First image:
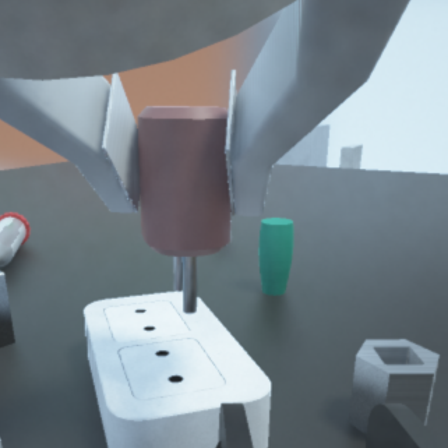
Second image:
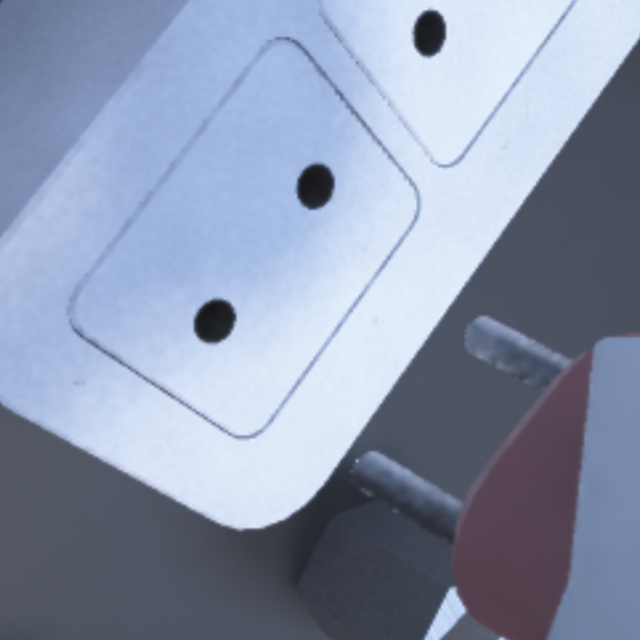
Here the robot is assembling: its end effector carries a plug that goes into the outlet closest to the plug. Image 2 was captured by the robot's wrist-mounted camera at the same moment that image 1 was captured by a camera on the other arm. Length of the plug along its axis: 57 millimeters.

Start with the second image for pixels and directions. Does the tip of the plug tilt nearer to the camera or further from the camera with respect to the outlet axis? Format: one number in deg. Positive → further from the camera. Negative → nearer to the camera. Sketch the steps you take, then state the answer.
If it were straight, the plug would be seen about 50° from end-on
It's seen about 51° from end-on
Its back end leans 51 - 50 = 1° further from the camera, so its tip points nearer to the camera
=> -1
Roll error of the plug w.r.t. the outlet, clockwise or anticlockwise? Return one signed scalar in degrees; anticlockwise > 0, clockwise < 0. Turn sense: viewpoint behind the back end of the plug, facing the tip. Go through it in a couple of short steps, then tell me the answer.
Across its tip, its midline runs from x=351, y=483 to x=487, y=319
Matched to the outlet, that would run from x=358, y=488 to x=483, y=312
So it's rolled about 6° clockwise
=> -6
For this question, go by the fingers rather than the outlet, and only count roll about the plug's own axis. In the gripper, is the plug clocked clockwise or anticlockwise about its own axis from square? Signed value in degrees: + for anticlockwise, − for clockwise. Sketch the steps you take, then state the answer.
Across its tip, its midline runs from x=351, y=483 to x=487, y=319
Square in the fingers, that would run from x=338, y=462 to x=496, y=342
So it's rolled about 18° anticlockwise
=> +18
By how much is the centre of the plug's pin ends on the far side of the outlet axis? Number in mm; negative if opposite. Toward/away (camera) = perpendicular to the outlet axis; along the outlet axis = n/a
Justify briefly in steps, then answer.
The second image: tip at x=421, y=399, outlet at x=266, y=253
The first image: tip at x=184, y=300, outlet at x=168, y=365
Let g be the gap along the axis, d the offset away from the second image's camera, and s the offset downward in the second image
s ≈ 6.2 mm
In the second image it looks 19.4 mm out along the axis: 0.67 g + 0.75 d - 0.02 s = 19.4
In the first image it looks 5.8 mm across the axis (right is positive): 0.91 d + 0.41 s = 5.8
Solving: g = 25.1 mm, d = 3.6 mm
=> +3.6
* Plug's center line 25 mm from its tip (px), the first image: x=184, y=223
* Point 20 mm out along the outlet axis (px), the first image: x=166, y=311
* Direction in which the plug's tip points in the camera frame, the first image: [-0.01, 0.93, 0.38]
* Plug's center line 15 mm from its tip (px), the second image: x=526, y=458
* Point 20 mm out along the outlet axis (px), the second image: x=392, y=318
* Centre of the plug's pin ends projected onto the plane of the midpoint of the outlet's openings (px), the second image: x=263, y=313
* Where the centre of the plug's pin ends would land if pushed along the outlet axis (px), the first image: x=186, y=370
